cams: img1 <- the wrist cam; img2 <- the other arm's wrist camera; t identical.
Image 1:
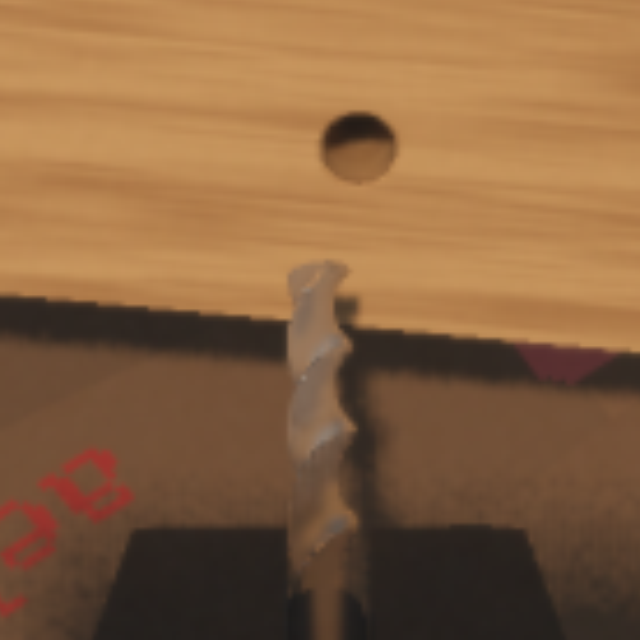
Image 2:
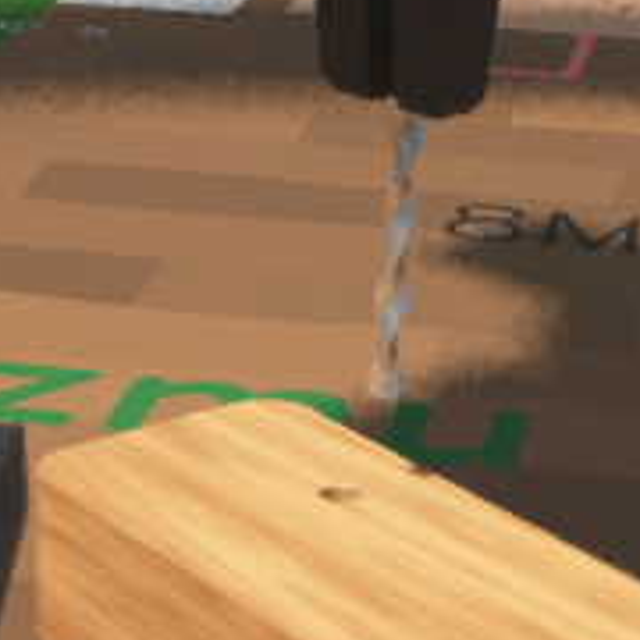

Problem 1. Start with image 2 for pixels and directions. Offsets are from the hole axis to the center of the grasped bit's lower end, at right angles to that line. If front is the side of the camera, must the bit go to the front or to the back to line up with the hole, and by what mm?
To the front, 0.6 mm.
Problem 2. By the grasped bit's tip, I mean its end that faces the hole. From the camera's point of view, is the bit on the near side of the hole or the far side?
The far side.
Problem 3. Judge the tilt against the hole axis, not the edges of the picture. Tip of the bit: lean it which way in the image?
Right
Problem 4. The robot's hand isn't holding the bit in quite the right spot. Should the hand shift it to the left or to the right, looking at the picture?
It should shift it to the left.
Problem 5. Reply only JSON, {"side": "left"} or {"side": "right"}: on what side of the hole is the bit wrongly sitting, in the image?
{"side": "right"}
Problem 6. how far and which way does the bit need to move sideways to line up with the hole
3.5 mm left
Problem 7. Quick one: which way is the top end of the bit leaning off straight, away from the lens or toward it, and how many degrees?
Away from the lens, 3.6°
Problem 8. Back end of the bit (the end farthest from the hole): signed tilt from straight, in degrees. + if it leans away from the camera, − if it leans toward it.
3.6°
